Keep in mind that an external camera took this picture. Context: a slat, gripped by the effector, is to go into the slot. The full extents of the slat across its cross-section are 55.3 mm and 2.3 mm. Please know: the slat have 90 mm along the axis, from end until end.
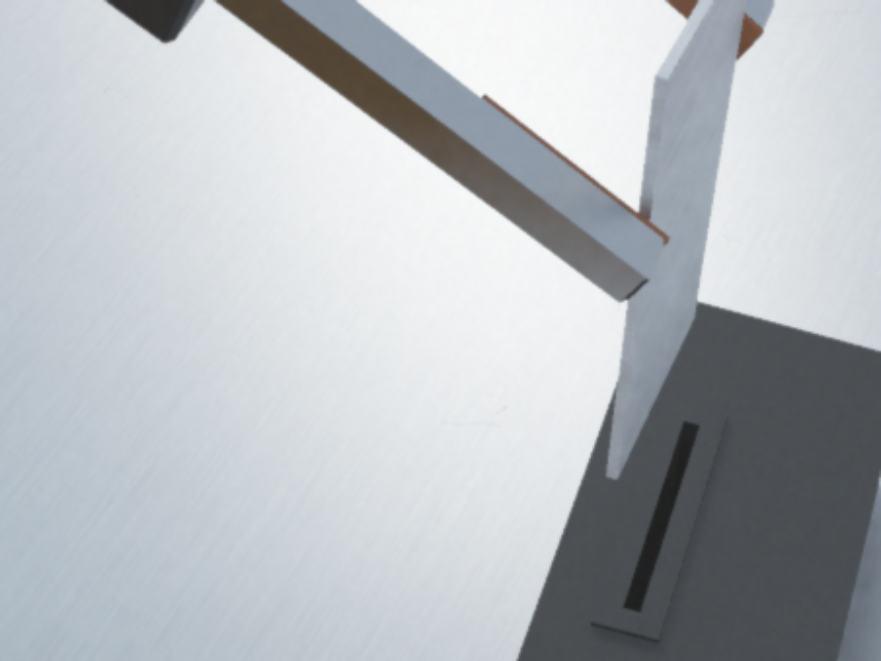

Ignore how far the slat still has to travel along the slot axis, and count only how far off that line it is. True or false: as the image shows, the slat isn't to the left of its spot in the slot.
False
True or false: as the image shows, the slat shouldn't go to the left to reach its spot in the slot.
True
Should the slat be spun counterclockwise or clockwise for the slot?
Counterclockwise
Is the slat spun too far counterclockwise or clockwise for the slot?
Clockwise
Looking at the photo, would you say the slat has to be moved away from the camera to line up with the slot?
Yes
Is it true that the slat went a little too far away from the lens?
No
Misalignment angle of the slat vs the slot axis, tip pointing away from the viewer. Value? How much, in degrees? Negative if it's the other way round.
-8
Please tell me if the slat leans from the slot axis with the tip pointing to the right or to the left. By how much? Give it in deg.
1 degree left
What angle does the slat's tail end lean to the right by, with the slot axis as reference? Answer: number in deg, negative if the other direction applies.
1
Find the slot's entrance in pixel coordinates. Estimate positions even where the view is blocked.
(662, 513)
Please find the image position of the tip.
(652, 393)
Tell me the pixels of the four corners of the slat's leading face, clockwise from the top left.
(684, 315), (694, 318), (617, 480), (606, 476)
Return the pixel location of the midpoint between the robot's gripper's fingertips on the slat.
(705, 144)
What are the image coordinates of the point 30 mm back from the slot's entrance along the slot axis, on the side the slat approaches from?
(673, 433)
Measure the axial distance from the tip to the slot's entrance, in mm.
44
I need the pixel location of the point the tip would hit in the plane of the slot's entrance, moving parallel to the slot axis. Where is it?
(639, 515)
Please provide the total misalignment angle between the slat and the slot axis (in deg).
8
